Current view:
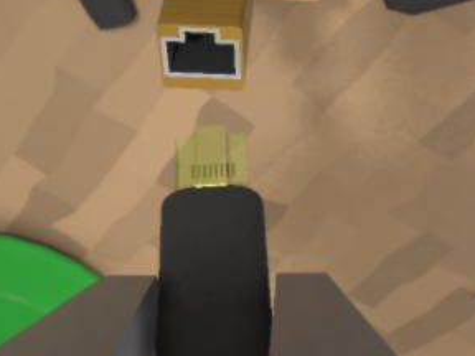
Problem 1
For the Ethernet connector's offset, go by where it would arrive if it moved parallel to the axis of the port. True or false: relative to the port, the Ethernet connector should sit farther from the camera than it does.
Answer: False
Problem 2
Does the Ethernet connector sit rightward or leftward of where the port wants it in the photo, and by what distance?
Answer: Rightward, 4.3 mm
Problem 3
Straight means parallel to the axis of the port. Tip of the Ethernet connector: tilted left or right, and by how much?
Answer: Left by 6°
